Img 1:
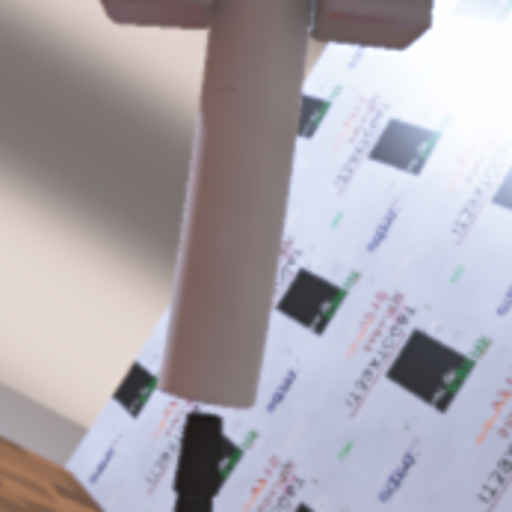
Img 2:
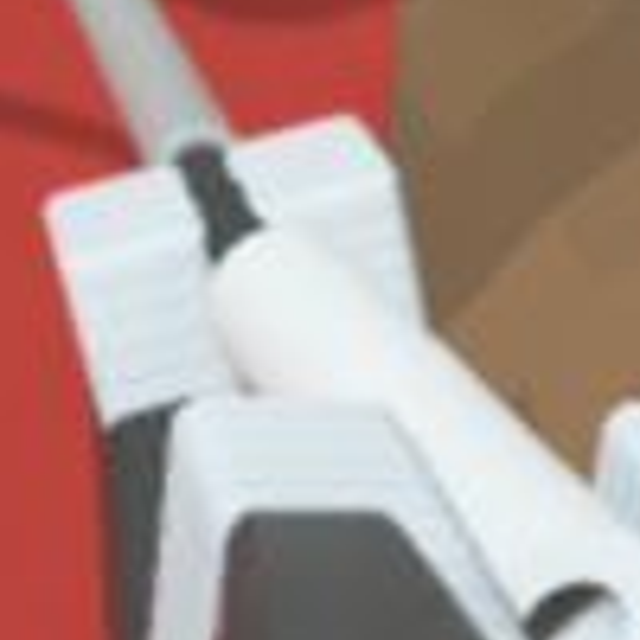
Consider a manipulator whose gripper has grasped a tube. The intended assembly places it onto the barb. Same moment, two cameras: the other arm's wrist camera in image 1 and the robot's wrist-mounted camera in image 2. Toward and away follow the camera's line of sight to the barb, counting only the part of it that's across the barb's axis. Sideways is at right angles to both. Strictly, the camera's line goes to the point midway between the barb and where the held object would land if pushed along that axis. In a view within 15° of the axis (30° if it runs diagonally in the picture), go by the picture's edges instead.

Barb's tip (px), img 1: (204, 415)
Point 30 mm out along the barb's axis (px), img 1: (234, 62)
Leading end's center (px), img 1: (205, 398)
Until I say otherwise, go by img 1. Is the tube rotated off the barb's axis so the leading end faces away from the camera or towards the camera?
Towards
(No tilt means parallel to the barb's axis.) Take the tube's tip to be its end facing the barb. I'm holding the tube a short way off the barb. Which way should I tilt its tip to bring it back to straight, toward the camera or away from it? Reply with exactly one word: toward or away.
away
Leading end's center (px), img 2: (282, 300)
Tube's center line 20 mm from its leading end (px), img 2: (388, 422)
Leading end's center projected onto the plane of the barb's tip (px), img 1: (203, 412)
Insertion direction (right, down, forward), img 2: [-0.04, -0.28, 0.96]
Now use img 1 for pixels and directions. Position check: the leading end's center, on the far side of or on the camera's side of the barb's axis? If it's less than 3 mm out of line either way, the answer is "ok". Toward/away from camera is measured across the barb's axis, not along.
ok
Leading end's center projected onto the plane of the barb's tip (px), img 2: (278, 293)
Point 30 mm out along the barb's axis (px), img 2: (399, 551)
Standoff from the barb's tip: 1.2 mm
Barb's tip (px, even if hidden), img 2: (277, 316)
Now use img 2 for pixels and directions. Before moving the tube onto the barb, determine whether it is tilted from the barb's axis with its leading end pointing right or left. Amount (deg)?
Left, 5 degrees
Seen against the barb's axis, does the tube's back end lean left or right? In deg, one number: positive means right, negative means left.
+5
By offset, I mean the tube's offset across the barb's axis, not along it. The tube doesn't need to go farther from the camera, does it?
Yes, it does.
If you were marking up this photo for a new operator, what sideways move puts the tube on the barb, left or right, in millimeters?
Left, 0.7 mm
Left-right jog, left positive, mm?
0.7 mm
